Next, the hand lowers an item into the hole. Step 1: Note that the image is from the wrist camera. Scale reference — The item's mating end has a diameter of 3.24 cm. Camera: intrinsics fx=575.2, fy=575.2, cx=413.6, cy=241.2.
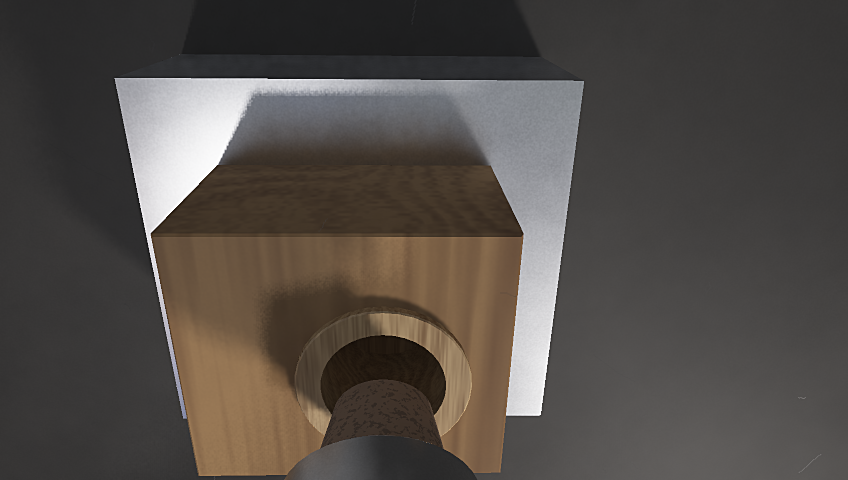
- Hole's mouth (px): (383, 387)
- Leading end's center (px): (383, 415)
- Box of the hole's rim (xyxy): [320, 335, 445, 435]
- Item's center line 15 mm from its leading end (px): (382, 464)
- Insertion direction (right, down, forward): [-0.02, -0.42, 0.91]
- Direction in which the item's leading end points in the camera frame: [-0.03, -0.52, 0.85]
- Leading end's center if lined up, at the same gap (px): (383, 394)
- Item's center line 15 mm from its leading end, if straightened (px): (381, 458)
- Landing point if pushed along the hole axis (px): (383, 408)
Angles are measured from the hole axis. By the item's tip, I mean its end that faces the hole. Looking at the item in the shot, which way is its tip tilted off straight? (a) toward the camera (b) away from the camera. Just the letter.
a
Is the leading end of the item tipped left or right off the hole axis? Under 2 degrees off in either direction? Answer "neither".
neither
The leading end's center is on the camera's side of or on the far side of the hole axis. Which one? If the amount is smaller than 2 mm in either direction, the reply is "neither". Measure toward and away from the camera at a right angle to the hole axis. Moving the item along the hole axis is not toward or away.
Far side
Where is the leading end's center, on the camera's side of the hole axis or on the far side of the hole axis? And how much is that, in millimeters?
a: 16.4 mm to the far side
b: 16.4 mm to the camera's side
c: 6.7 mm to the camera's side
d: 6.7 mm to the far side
d
